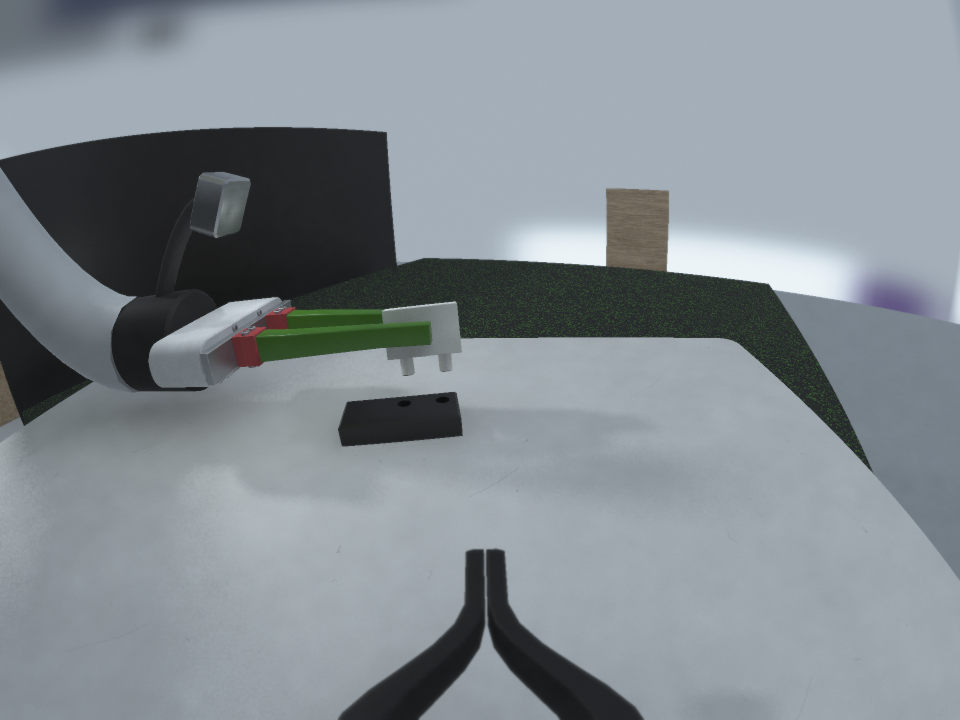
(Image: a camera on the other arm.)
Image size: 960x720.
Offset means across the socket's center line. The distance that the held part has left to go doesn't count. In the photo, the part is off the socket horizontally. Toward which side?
The right side
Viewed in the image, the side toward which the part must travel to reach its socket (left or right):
Left
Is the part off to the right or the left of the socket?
It's off to the right.
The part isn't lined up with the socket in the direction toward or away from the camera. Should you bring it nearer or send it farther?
Nearer
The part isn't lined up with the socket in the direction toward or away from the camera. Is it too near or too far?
Too far
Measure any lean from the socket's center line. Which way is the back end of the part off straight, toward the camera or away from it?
Away from the camera, by 12°.
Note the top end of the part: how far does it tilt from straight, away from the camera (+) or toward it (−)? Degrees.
12°
